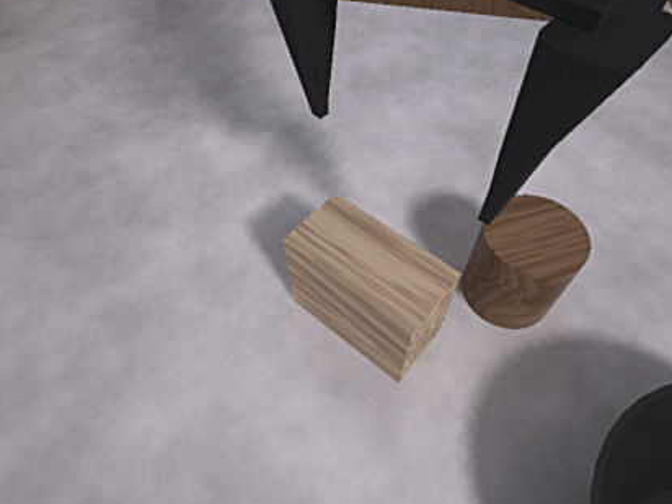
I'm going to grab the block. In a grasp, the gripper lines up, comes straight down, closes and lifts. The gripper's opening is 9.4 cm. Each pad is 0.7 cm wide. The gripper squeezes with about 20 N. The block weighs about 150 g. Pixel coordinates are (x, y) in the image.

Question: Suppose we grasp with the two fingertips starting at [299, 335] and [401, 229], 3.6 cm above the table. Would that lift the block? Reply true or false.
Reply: true
